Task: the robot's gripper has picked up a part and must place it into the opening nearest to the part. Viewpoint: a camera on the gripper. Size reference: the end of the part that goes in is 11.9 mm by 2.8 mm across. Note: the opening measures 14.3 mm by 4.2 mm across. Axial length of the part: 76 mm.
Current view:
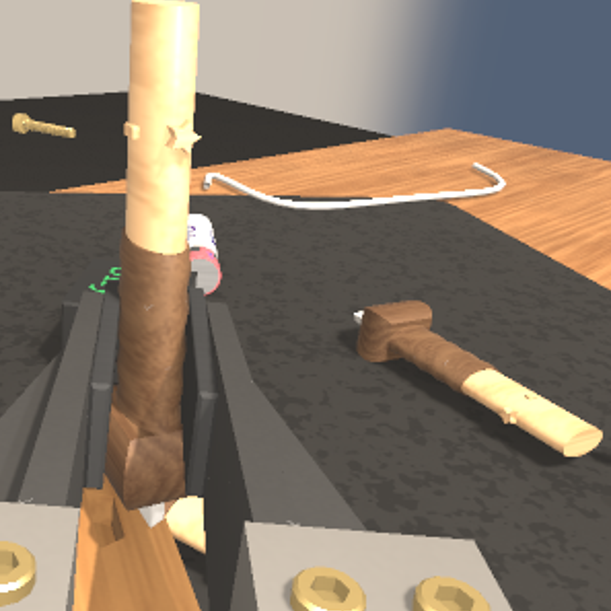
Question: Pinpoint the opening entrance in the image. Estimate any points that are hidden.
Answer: (105, 517)

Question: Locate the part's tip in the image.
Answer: (144, 504)

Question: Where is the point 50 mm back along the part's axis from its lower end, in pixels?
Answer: (156, 203)

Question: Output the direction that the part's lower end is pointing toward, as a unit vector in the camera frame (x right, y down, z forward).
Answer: [-0.03, 0.92, 0.40]

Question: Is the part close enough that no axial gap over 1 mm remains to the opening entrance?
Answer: yes

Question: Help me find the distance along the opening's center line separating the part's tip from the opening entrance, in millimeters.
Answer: 0.2 mm

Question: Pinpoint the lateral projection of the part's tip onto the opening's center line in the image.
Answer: (105, 516)

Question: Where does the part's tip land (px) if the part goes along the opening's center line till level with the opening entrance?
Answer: (144, 505)

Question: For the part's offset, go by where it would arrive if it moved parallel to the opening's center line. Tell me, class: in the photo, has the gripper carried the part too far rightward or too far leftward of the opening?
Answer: It has carried it too far rightward.

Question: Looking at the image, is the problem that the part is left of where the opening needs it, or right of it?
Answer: It's right of it.

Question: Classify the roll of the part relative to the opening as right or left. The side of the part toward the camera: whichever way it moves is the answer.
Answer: right

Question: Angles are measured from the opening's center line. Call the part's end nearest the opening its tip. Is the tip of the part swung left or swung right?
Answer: It's swung right.

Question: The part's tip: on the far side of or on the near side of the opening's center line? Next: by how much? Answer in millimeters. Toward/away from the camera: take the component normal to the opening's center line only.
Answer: far side, 3.6 mm
